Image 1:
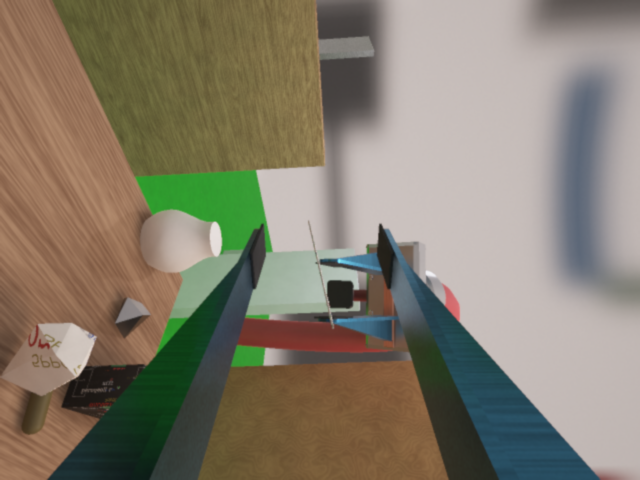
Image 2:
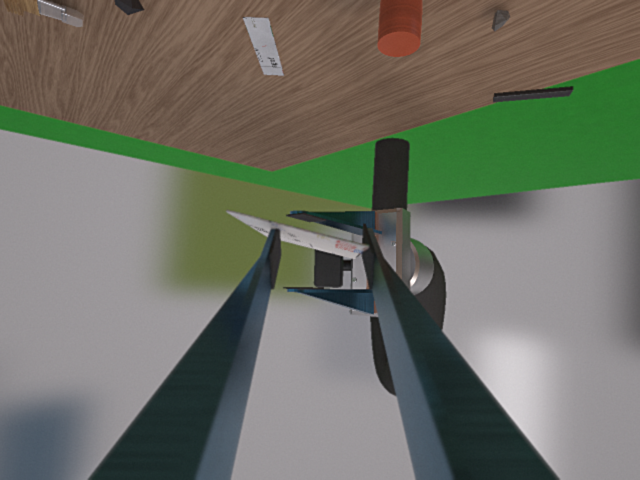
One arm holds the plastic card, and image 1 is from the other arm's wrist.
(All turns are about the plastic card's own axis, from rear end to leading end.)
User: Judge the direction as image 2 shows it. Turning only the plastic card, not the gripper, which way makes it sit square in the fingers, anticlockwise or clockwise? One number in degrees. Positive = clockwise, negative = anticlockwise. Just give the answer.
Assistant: -14

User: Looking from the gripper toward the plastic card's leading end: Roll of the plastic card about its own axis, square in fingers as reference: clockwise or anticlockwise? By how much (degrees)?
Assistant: 14° clockwise

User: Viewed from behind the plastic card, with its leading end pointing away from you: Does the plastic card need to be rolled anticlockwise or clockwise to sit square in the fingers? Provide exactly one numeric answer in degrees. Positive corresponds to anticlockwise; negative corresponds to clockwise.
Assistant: +14

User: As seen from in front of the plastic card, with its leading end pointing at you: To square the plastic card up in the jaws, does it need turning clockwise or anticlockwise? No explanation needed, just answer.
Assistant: Clockwise
